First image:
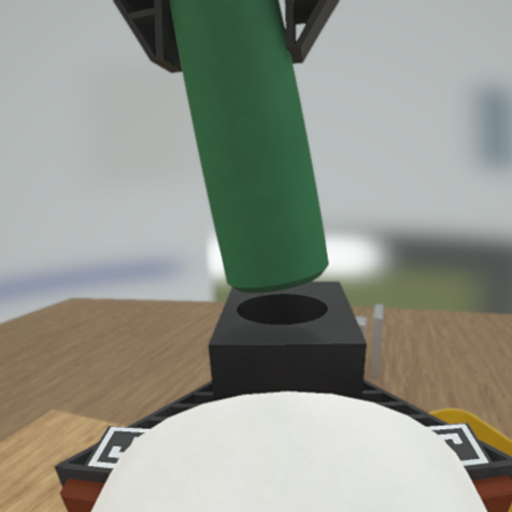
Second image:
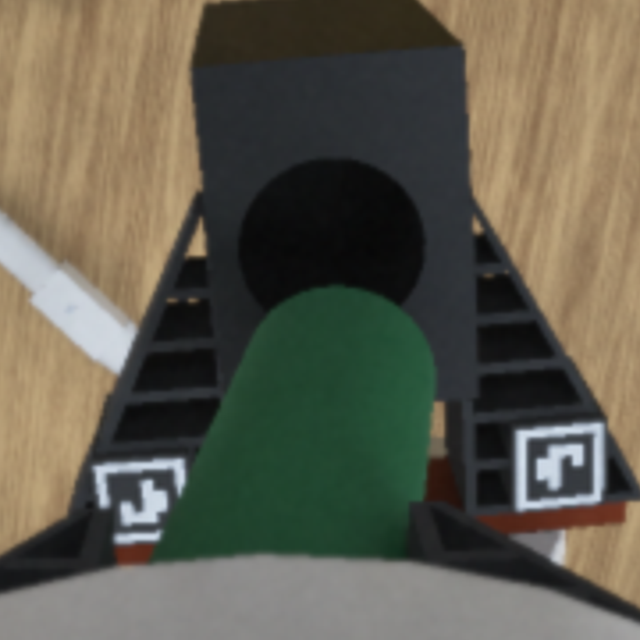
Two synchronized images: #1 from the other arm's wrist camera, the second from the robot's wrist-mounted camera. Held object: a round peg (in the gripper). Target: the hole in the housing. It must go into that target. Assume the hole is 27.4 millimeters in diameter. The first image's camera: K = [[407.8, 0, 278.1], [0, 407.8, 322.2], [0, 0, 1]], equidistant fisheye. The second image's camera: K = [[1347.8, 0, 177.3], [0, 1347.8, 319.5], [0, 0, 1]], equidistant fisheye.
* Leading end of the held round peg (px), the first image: (279, 278)
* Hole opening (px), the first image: (282, 307)
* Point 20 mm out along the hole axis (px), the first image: (281, 241)
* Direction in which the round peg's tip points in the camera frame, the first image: [0.18, 0.92, 0.34]
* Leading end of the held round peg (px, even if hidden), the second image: (341, 372)
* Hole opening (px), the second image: (332, 249)
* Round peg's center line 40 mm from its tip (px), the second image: (303, 506)
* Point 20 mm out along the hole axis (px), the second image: (341, 295)
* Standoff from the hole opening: 13.0 mm
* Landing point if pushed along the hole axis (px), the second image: (335, 338)
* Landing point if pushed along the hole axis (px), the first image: (280, 325)
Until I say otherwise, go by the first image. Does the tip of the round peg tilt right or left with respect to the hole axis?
Right
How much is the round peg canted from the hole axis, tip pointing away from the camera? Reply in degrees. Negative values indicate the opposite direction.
-1
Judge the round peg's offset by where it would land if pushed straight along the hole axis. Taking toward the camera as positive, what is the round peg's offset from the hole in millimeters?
13.9 mm
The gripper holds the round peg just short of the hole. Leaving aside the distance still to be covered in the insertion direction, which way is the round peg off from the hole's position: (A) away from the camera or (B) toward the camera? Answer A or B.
B
